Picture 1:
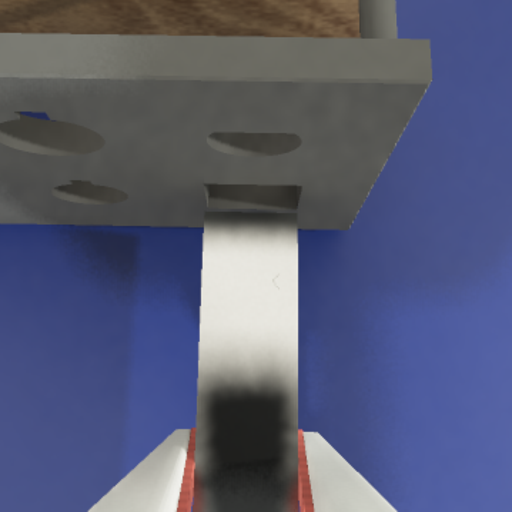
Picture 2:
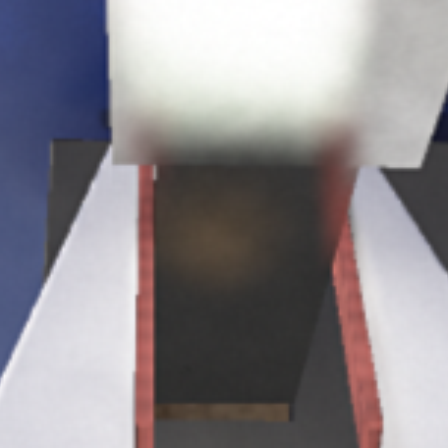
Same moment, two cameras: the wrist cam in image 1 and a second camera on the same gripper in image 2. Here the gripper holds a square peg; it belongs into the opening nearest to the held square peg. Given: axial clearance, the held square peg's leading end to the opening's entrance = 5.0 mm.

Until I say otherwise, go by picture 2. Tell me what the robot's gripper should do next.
It's lined up and straight, so guide it straight in.
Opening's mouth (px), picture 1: [252, 197]
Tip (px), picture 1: [250, 222]
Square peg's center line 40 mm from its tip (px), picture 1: [246, 449]
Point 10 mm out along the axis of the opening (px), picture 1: [251, 248]
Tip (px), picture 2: [220, 330]
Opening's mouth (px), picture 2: [216, 342]
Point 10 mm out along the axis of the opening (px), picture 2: [219, 313]
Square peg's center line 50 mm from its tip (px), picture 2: [244, 144]
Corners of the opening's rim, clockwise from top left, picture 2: [144, 269], [285, 270], [293, 420], [142, 419]
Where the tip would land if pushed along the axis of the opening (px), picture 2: [218, 344]
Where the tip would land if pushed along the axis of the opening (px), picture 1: [251, 197]
